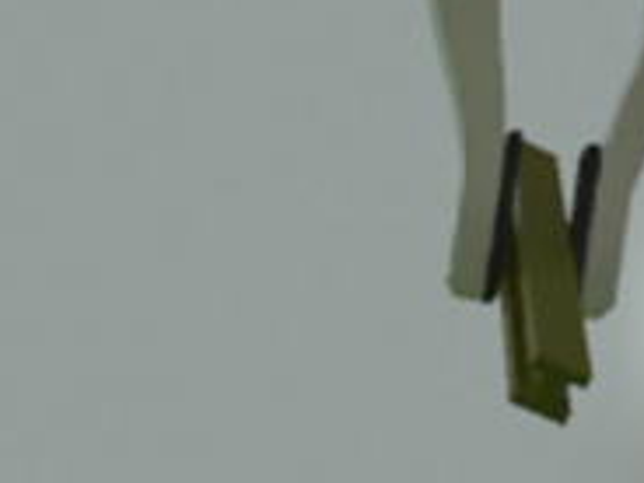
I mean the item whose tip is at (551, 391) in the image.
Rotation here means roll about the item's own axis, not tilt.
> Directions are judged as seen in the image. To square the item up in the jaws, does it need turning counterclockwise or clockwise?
Counterclockwise
